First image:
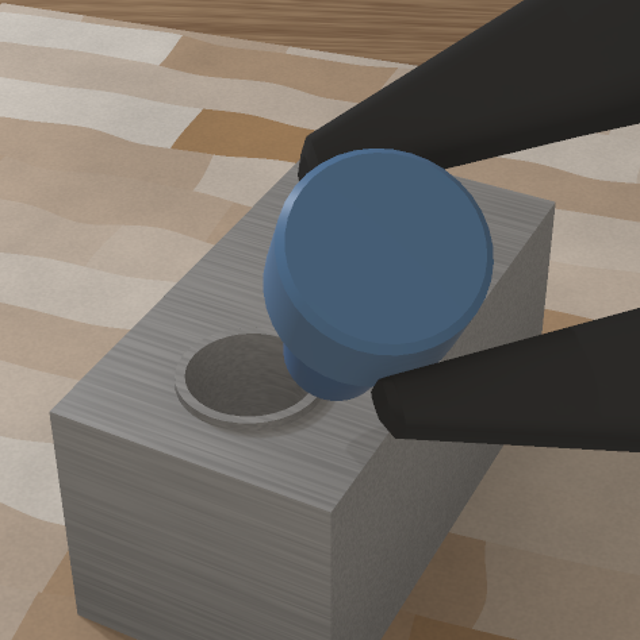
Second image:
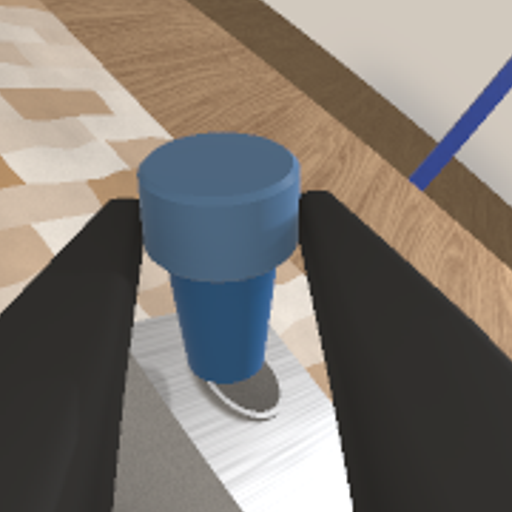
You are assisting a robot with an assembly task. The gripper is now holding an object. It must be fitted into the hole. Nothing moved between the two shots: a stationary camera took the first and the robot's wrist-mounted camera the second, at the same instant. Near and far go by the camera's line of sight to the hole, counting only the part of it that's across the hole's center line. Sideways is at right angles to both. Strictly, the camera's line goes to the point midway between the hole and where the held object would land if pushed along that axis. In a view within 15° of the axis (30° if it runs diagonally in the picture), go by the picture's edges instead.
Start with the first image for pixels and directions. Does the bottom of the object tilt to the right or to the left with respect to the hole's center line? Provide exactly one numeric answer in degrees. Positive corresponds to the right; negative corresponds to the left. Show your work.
Bottom at [334, 351]
30 mm back along its center line: [371, 276]
If it were straight, that would be at [335, 163]
The difference has a component of 31.2 px to the right
At about 8.2 px/mm, that's 31.2 / 8.2 = 3.8 mm
Its back end leans asin(3.8 / 30) = 7° that way, so its bottom points to the left
So: -7

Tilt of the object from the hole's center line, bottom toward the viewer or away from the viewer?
Away

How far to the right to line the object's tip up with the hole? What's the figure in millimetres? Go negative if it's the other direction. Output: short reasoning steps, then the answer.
Bottom at [334, 351], hole at [250, 373]
Gap along the axis ≈ 9.6 mm
Pushed straight in, it lands at [334, 404]
Its miss has a component of 83.4 px to the right
Scale that way ≈ 7.04 px/mm
Offset = 83.4 / 7.04 = 11.8 mm
So: -11.8

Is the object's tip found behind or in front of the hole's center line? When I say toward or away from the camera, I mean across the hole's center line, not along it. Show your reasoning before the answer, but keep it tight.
The first image: bottom at [334, 351], hole at [250, 373]
The second image: bottom at [225, 357], hole at [243, 374]
Let g be the gap along the axis, d the offset away from the first image's camera, and s the offset to the right in the first image
s ≈ 11.8 mm
In the first image it looks 2.6 mm out along the axis: 0.78 g + 0.63 d - 0.02 s = 2.6
In the second image it looks -4.5 mm across the axis (right is positive): 0.98 d + 0.22 s = -4.5
Solving: g = 9.5 mm, d = -7.2 mm
So: In front
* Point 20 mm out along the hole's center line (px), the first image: [246, 260]
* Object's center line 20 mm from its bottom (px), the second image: [222, 268]
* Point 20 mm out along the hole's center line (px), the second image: [301, 313]
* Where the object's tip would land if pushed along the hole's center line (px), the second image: [198, 386]
